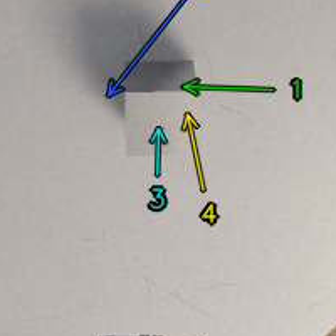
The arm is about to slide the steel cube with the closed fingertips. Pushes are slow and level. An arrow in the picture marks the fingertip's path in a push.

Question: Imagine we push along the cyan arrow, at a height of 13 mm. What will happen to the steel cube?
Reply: It slides along with almost no turn.
